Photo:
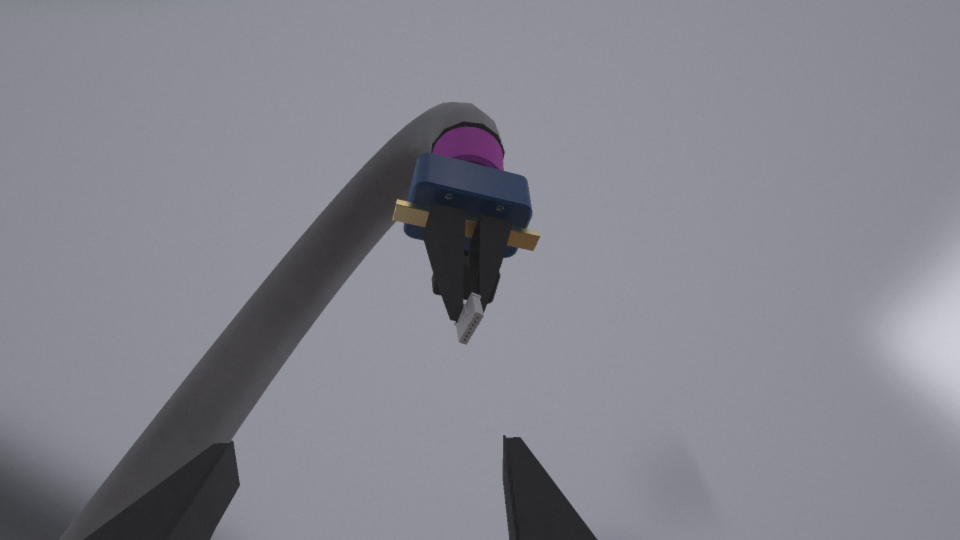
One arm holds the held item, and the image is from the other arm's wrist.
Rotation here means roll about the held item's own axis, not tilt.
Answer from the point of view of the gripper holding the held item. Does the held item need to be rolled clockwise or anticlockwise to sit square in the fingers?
Clockwise
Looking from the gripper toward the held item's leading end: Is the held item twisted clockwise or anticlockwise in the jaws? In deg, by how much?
Anticlockwise, 12 degrees
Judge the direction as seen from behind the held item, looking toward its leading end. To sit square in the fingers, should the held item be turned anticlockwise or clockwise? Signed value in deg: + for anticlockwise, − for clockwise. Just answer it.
-12
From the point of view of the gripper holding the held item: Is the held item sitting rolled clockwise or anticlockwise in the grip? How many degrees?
Anticlockwise, 12 degrees
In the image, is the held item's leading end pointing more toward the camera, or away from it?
Toward
